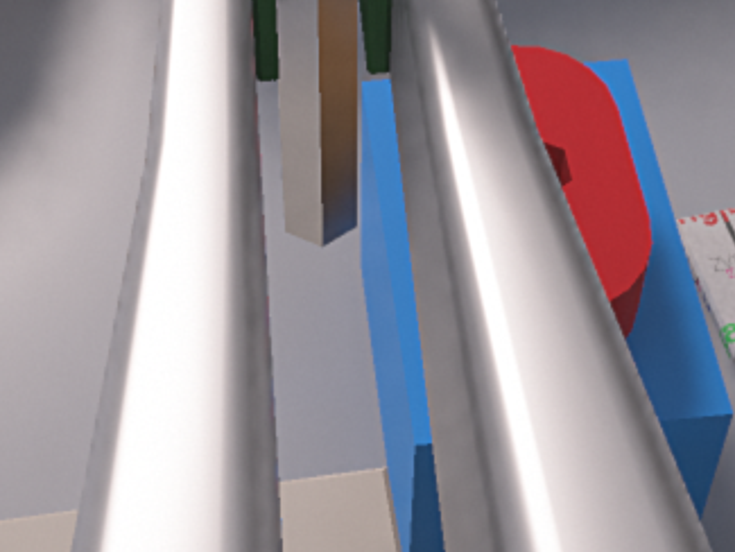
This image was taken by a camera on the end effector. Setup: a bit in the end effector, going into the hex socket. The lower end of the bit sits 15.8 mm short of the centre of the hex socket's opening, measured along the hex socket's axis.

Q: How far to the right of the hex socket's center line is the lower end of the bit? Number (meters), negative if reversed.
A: -0.022
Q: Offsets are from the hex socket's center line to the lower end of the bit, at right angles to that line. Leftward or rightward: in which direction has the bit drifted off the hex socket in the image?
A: Leftward
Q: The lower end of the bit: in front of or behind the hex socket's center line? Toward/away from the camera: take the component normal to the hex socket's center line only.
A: In front
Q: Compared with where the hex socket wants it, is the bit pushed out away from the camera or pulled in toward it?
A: Pulled in
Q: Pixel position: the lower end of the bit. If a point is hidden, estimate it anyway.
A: (319, 214)
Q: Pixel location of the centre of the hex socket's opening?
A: (536, 167)
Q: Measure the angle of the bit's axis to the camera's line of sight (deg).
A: 33.9
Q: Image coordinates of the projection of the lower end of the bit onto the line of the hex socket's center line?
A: (547, 77)
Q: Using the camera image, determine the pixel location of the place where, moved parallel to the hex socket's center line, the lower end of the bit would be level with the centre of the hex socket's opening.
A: (321, 302)
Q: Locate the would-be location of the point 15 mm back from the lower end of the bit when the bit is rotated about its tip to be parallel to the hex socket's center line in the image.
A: (317, 120)
